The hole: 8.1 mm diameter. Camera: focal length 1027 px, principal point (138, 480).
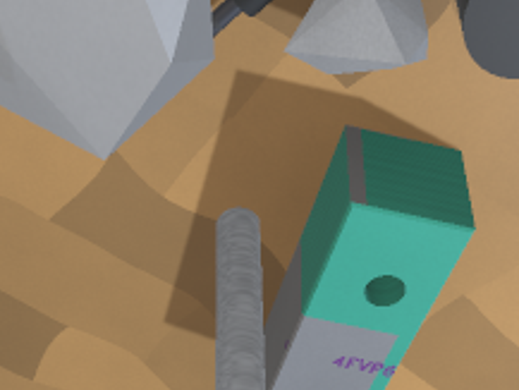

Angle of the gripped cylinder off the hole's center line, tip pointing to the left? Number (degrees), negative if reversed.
+2
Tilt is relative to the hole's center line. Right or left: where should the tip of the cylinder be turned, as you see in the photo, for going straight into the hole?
right
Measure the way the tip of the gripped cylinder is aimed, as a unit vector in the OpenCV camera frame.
[0.05, -0.78, 0.62]
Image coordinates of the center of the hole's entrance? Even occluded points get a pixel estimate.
(384, 291)
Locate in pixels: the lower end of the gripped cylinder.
(238, 225)
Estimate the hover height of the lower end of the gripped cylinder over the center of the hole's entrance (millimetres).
7.7 mm
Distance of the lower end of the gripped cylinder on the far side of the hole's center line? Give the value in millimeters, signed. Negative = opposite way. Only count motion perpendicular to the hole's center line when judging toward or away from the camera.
-24.5
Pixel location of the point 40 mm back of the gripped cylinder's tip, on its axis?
(240, 387)
